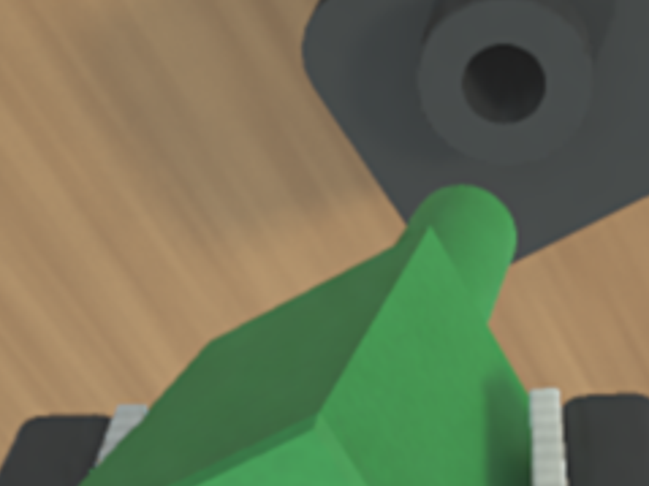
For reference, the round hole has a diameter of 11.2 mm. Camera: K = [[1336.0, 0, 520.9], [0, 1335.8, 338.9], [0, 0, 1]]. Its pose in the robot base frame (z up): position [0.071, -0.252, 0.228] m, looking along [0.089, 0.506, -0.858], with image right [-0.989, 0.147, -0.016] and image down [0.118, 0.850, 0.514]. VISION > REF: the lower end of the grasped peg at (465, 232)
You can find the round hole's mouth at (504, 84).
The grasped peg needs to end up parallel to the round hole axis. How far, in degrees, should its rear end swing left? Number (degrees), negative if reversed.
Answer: -6

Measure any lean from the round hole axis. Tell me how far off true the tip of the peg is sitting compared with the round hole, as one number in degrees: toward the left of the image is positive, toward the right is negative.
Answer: -6°

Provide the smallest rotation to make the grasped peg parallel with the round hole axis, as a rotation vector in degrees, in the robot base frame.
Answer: [-11, -3, 0]

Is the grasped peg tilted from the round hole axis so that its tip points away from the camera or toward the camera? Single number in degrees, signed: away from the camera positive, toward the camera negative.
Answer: 10

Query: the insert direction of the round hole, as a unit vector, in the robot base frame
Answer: [0.00, 0.00, -1.00]

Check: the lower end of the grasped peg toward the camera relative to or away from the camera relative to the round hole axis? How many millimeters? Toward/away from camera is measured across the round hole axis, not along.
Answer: 0 mm

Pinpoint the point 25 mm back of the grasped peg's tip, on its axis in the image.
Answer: (425, 312)

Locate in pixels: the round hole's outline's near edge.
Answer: (508, 43)

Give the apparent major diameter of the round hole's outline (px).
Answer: 84 px

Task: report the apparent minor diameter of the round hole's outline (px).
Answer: 80 px

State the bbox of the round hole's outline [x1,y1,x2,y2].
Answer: [462, 43, 545, 123]

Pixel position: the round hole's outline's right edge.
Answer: (545, 88)

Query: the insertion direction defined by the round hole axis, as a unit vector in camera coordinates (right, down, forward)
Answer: [0.02, -0.51, 0.86]

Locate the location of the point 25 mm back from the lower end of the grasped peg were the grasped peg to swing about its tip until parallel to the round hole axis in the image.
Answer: (450, 358)

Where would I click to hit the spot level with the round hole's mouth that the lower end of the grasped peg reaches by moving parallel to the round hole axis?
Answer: (482, 85)

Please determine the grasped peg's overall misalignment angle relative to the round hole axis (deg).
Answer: 11°
